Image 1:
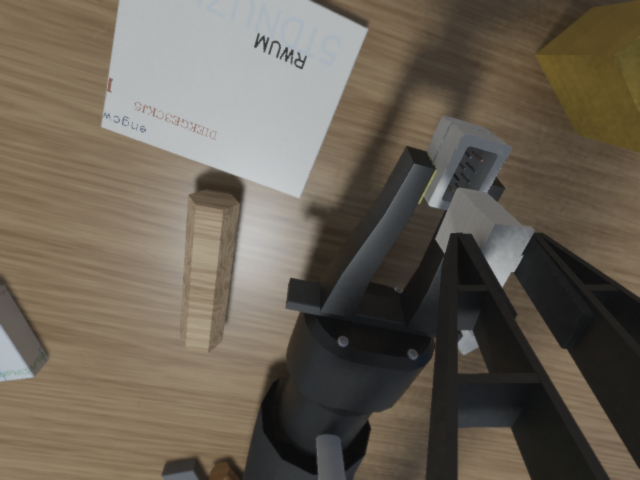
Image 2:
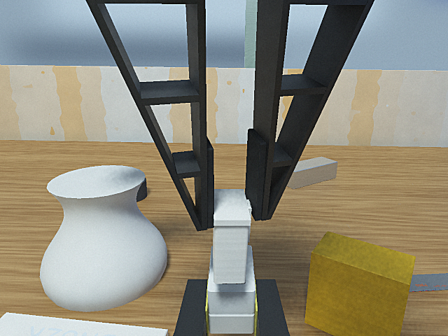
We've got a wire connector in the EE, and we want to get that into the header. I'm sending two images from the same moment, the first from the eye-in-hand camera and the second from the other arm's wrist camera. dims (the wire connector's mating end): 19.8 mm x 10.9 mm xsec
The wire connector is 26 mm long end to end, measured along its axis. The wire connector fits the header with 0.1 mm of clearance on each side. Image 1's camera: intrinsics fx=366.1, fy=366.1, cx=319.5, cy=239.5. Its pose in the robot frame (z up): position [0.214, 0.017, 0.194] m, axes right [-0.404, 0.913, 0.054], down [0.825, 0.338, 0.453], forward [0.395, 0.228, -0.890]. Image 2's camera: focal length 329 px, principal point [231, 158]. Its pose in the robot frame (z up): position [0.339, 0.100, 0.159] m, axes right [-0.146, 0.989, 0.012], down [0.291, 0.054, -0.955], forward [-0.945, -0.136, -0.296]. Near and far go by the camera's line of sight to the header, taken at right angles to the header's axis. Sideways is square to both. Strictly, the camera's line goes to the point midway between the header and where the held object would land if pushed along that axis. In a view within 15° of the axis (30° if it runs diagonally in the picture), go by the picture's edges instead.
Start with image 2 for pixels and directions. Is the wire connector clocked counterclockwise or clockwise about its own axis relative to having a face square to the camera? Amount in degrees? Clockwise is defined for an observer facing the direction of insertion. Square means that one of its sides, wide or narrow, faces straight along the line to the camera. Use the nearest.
5° counterclockwise
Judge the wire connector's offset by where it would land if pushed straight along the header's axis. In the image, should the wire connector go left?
No
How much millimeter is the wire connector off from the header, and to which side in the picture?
1.3 mm to the left
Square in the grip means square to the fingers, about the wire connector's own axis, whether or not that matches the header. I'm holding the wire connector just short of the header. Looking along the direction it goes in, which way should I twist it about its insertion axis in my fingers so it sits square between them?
Counterclockwise
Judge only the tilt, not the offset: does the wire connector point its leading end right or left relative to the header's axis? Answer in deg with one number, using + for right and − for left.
-2
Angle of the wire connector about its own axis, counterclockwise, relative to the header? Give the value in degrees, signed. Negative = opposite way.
4
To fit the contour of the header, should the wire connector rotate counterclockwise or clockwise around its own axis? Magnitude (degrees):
4° clockwise
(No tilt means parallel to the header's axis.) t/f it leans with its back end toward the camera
false
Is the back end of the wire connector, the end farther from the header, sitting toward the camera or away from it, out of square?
Away from it
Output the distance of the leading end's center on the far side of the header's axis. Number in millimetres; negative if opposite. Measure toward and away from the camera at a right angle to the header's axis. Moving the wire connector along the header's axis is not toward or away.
-10.4
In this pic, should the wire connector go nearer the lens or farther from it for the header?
Farther
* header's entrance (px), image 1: [468, 178]
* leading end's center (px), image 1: [460, 216]
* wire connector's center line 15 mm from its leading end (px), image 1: [480, 240]
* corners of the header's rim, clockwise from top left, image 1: [468, 145], [499, 154], [469, 207], [440, 200]
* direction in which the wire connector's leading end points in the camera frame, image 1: [-0.06, -0.52, 0.85]
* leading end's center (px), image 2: [228, 264]
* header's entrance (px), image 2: [231, 265]
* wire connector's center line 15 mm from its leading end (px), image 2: [229, 229]
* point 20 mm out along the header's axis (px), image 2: [231, 224]
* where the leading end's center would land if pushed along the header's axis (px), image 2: [228, 284]
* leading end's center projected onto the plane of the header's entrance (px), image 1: [451, 203]
